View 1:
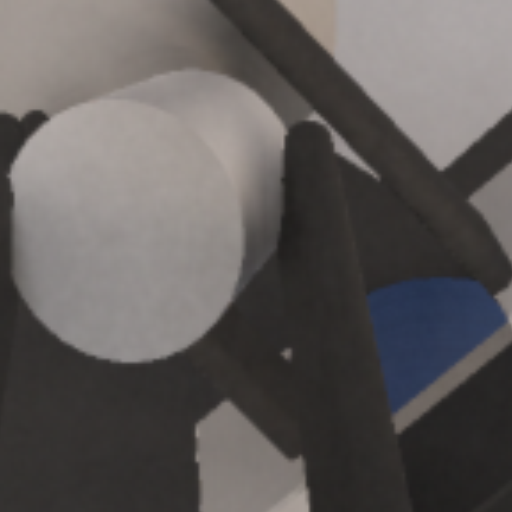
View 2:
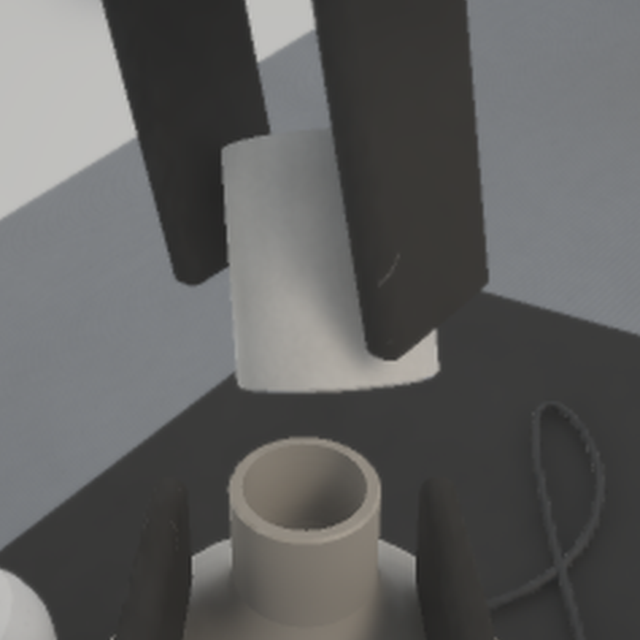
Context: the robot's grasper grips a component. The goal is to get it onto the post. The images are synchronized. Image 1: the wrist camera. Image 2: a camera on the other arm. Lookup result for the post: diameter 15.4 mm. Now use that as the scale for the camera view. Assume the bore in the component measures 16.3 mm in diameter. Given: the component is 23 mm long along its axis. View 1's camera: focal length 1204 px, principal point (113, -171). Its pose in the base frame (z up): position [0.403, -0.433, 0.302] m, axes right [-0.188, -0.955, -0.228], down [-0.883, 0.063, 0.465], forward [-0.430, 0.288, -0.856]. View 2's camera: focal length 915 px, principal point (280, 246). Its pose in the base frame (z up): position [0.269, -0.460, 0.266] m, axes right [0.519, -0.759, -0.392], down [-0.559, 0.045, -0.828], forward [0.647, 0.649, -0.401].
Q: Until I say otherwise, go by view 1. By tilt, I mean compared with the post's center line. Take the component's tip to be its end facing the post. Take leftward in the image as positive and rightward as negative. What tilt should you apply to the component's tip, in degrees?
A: 18°

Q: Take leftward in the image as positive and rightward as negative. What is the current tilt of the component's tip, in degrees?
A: -18°

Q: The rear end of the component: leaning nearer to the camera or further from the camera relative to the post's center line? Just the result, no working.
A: Nearer

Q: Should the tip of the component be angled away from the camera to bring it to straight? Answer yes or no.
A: no

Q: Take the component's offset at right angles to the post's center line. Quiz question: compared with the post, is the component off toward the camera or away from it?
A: Toward it

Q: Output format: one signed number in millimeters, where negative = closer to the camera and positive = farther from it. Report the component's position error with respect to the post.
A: -4
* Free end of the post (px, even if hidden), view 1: (177, 158)
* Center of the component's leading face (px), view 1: (196, 174)
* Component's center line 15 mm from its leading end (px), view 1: (149, 207)
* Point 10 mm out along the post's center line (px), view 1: (190, 210)
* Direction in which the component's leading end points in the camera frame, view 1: [0.32, 0.09, 0.94]
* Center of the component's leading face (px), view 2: (337, 379)
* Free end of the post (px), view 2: (304, 484)
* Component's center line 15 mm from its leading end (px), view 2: (326, 226)
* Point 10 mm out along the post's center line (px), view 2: (304, 404)
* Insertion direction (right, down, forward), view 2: [0.01, 0.89, 0.46]
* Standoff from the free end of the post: 11 mm
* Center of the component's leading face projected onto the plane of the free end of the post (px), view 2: (335, 465)
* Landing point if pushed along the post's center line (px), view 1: (182, 120)
